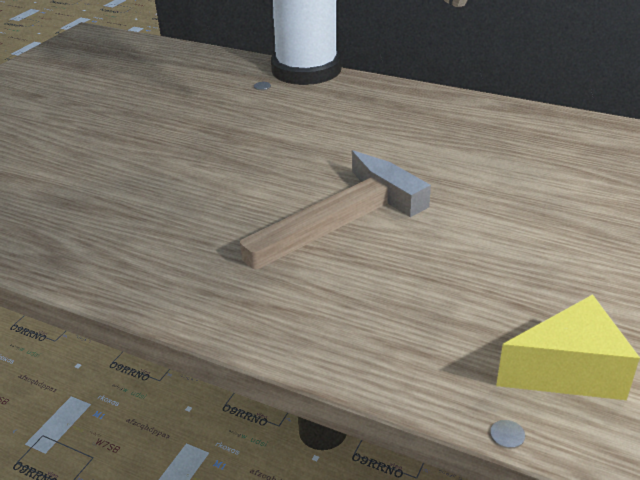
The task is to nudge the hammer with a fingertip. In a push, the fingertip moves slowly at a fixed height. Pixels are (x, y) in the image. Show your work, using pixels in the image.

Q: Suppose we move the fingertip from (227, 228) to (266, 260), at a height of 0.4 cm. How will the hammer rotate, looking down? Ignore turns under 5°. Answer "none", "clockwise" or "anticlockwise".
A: Center of mass: (384, 187)
Looking along the push, its line passes 14.7 cm right of the center of mass.
Pushing on the right turns it counterclockwise.
Answer: anticlockwise
